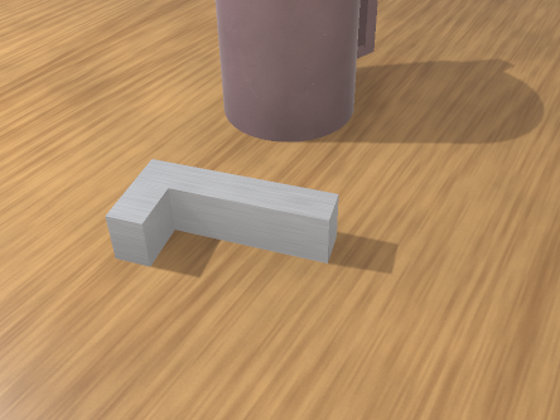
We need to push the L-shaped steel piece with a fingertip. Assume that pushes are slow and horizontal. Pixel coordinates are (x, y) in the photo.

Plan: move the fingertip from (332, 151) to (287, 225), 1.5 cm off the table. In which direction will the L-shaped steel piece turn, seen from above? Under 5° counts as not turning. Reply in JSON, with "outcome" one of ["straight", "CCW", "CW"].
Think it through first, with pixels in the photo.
In the photo, it goes mostly down.
The center of mass is at (216, 211).
The push's line passes right of the center of mass.
Pushing down, right of the center of mass, turns it clockwise.
Answer: {"outcome": "CW"}
